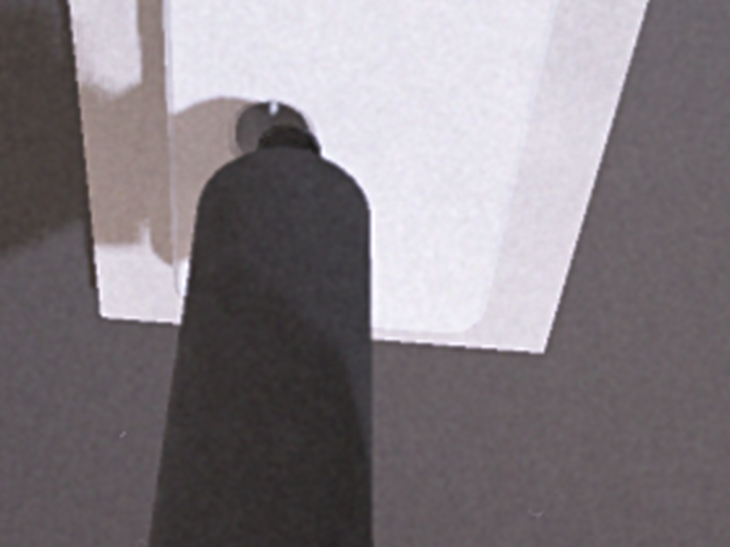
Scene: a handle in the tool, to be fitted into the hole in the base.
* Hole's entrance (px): x=272, y=139
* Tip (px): x=289, y=150
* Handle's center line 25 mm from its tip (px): x=281, y=263
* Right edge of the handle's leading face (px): x=321, y=155
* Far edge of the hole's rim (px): x=267, y=171
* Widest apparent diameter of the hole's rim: 77 px
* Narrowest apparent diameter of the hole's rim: 66 px
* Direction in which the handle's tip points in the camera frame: [-0.01, -0.68, 0.73]
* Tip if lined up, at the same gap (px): x=270, y=151
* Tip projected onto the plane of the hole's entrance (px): x=291, y=138

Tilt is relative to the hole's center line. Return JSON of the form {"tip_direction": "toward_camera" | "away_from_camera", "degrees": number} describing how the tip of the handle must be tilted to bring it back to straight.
{"tip_direction": "away_from_camera", "degrees": 3}

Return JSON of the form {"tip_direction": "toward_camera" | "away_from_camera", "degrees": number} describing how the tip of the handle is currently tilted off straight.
{"tip_direction": "toward_camera", "degrees": 3}

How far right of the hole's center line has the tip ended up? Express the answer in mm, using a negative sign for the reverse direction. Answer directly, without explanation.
+2.7

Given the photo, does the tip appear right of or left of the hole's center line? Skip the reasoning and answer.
Right

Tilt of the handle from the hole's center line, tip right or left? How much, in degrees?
2° left

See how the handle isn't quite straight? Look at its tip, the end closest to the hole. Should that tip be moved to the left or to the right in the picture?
Right
